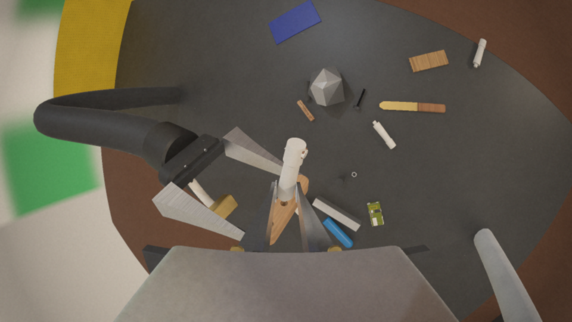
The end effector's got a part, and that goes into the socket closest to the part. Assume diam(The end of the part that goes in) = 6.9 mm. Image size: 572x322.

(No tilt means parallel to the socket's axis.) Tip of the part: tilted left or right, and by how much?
Left by 9°

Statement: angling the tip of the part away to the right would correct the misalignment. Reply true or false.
true

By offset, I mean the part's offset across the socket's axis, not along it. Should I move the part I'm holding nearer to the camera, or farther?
I should move it farther.

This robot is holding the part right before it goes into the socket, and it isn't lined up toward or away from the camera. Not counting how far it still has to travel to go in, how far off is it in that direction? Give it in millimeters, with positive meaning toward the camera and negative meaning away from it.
+4.1 mm
